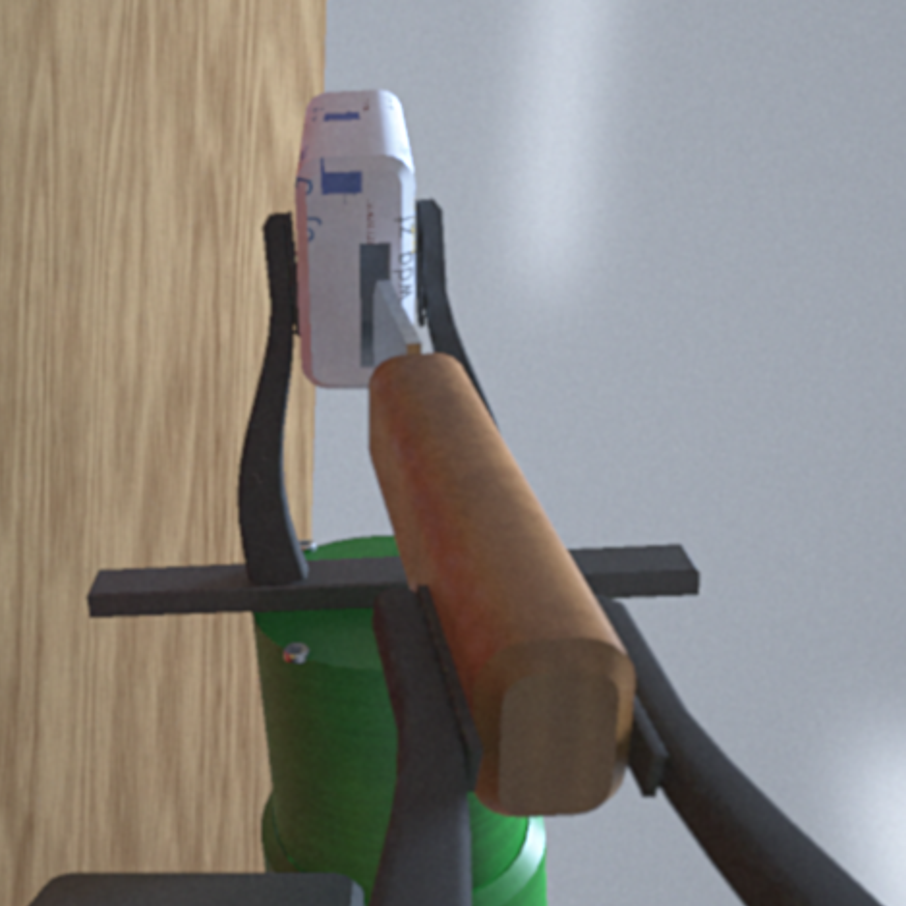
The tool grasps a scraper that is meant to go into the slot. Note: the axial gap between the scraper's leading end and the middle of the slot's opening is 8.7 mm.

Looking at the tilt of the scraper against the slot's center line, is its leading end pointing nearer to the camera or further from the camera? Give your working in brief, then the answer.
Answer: Leading end at (376, 324)
50 mm back along its center line: (432, 452)
If it were straight, that would be at (386, 469)
The difference has a component of 13.0 px nearer to the camera
At about 6.39 px/mm, that's 13.0 / 6.39 = 2.0 mm
Its tail end leans asin(2.0 / 50) = 2° that way, so its leading end points further from the camera
Answer: further

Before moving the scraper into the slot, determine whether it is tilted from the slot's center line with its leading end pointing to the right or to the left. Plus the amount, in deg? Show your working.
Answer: Leading end at (376, 324)
50 mm back along its center line: (432, 452)
If it were straight, that would be at (386, 469)
The difference has a component of 47.0 px to the right
At about 7.49 px/mm, that's 47.0 / 7.49 = 6.3 mm
Its tail end leans asin(6.3 / 50) = 7° that way, so its leading end points to the left
Answer: 7° left

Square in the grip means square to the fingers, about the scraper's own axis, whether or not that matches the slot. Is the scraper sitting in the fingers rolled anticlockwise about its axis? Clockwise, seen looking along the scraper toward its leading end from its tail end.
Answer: yes
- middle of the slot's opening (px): (375, 306)
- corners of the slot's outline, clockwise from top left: (359, 243), (391, 242), (391, 367), (360, 367)
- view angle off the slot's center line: 23°
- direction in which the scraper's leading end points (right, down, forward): [0.00, -0.36, 0.93]
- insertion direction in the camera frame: [0.12, -0.41, 0.90]
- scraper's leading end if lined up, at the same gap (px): (376, 325)
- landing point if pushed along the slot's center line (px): (375, 305)
